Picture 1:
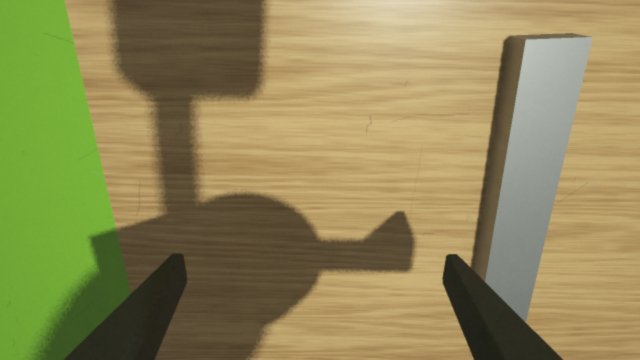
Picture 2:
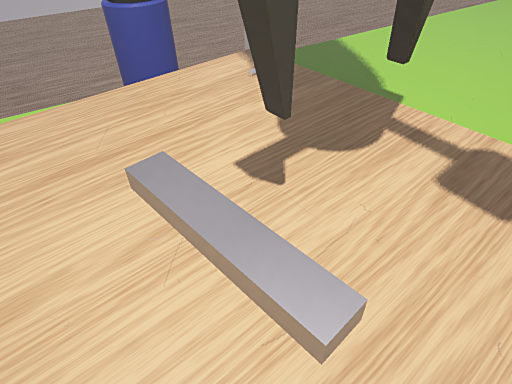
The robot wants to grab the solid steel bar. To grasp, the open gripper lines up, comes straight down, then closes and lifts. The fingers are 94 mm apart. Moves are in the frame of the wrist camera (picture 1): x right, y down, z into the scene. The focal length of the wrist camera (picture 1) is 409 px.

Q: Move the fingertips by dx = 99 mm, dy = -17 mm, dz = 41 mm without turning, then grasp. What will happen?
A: It's held firmly, and lifts cleanly.

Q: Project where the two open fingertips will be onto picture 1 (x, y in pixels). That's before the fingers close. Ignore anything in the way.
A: [428, 210] and [630, 211]

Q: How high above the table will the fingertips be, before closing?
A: 4 mm

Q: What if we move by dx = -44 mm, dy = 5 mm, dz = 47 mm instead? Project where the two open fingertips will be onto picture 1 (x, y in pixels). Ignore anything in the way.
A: [124, 256] and [322, 256]
